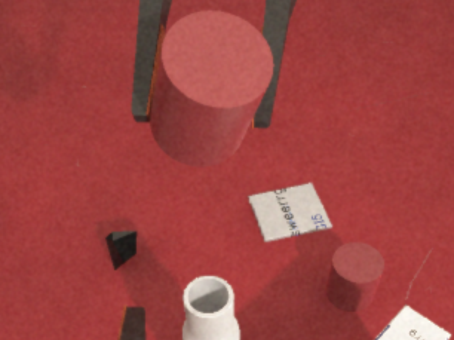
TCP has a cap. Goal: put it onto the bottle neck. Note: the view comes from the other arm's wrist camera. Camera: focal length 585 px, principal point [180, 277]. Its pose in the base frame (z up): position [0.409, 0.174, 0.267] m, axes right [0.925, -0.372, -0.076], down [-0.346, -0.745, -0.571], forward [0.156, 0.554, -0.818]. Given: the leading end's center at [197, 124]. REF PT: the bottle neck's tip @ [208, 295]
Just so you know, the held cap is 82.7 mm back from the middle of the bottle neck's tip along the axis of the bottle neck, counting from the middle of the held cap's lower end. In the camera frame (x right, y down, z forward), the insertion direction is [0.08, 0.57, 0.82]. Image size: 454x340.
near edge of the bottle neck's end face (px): [209, 317]
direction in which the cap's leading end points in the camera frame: [-0.14, 0.29, 0.95]
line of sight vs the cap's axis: 33°
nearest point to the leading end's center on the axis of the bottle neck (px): [196, 124]
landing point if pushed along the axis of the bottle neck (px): [208, 295]
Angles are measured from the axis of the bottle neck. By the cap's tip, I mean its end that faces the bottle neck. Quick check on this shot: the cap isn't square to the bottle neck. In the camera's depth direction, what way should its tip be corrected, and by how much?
Toward the camera, 19°
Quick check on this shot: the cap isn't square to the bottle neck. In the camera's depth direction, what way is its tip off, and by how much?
Away from the camera, 19°
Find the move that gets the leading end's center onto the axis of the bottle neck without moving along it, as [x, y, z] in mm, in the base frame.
[-0.1, -0.1, 0.0]
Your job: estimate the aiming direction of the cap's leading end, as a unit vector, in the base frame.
[-0.08, 0.36, -0.93]
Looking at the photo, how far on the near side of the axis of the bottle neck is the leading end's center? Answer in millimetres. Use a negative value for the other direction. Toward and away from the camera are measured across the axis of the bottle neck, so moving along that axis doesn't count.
-0.1
